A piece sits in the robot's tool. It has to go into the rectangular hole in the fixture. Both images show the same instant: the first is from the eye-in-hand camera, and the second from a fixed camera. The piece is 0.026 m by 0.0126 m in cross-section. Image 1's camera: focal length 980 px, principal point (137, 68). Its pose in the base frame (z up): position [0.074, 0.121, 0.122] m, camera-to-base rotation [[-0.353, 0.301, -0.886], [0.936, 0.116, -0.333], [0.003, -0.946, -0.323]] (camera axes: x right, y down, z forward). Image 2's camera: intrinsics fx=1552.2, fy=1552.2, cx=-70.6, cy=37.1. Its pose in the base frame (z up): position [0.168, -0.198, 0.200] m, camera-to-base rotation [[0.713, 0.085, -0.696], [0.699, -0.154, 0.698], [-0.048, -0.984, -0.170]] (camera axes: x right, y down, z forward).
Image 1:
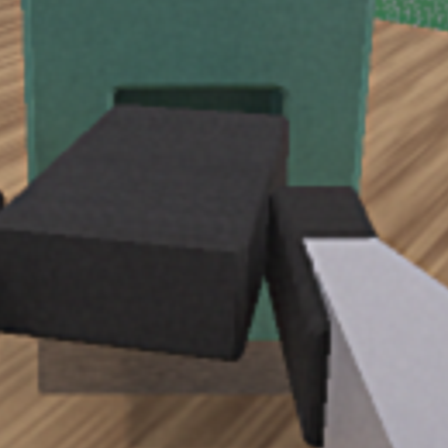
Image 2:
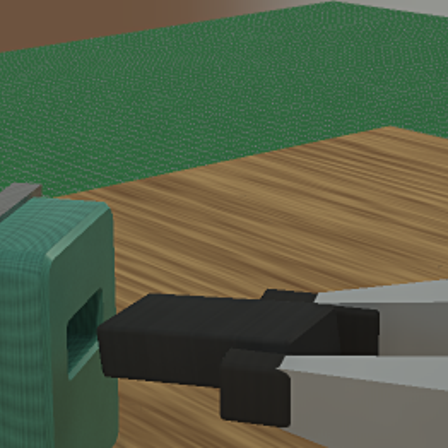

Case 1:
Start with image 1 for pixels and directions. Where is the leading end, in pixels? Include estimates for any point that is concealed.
(198, 150)
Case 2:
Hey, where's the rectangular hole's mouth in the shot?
(197, 130)
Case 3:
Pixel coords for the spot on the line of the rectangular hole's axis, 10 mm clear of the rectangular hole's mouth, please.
(202, 156)
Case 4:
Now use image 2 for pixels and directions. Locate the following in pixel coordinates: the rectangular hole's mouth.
(85, 332)
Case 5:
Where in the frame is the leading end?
(125, 333)
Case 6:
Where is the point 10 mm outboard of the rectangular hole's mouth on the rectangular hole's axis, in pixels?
(125, 336)
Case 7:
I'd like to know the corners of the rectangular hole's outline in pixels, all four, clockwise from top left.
(101, 289), (102, 339), (69, 378), (67, 325)
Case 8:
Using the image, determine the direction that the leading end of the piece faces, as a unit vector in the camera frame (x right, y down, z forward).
[-0.78, 0.05, 0.62]
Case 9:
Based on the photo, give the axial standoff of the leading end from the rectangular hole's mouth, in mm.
10.1
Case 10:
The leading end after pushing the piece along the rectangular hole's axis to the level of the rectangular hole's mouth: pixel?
(85, 329)
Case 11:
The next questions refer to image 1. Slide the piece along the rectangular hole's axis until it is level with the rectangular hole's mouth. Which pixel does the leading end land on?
(194, 124)
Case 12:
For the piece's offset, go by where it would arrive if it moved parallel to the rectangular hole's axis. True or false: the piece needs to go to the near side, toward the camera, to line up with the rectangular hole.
False
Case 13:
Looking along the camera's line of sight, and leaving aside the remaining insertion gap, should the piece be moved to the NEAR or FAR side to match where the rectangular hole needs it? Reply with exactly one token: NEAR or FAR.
FAR
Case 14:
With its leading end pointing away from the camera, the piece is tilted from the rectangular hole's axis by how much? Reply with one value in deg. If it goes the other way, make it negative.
9
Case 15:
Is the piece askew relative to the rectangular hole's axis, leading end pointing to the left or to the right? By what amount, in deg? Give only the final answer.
12 degrees right
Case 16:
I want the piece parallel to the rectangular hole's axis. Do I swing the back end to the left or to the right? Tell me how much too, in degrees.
12 degrees right
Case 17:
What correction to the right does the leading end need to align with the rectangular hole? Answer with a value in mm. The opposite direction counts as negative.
0.4
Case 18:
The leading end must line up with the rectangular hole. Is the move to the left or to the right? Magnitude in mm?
0.4 mm right
